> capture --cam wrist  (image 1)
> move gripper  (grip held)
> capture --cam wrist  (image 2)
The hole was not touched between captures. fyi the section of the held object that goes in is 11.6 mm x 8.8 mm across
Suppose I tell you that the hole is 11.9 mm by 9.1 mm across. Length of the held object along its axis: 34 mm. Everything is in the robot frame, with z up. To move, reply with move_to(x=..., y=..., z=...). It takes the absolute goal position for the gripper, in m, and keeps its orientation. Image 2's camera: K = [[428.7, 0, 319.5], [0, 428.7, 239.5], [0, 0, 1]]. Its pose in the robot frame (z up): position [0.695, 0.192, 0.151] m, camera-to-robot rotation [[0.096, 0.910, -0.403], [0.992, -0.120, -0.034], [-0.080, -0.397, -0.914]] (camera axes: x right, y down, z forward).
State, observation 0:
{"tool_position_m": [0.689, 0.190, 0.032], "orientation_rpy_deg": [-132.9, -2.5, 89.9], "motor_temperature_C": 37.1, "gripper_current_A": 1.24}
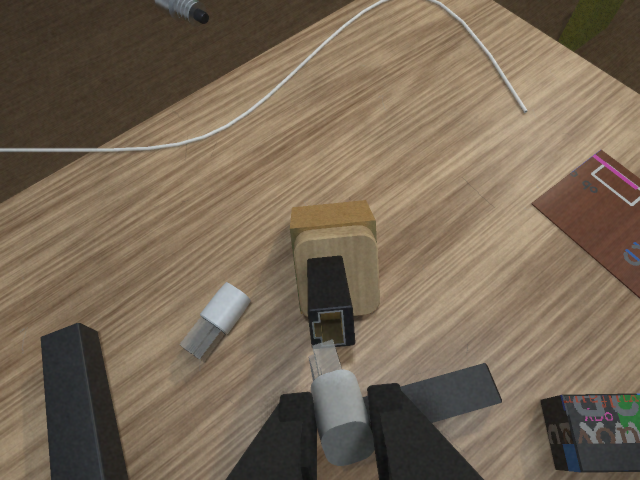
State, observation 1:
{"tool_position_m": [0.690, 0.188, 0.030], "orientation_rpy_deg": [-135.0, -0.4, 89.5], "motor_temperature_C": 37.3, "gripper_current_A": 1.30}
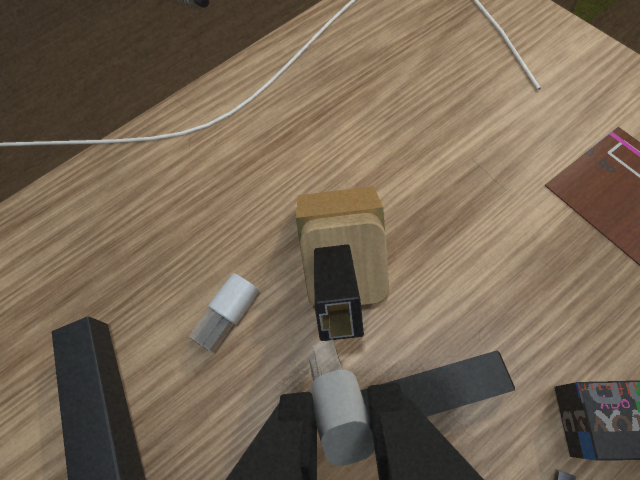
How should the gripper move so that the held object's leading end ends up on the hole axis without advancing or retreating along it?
move_to(x=0.684, y=0.193, z=0.036)
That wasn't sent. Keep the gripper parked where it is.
move_to(x=0.690, y=0.188, z=0.030)
